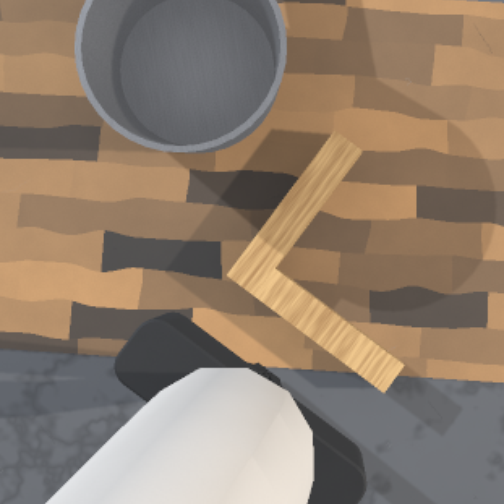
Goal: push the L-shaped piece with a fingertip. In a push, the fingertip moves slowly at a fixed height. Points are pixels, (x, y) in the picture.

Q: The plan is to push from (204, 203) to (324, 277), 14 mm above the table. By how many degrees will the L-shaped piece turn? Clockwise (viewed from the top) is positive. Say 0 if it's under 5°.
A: 0

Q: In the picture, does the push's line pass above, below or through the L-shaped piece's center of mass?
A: Through it

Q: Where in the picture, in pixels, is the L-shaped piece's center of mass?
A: (311, 267)

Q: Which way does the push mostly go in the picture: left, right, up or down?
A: right
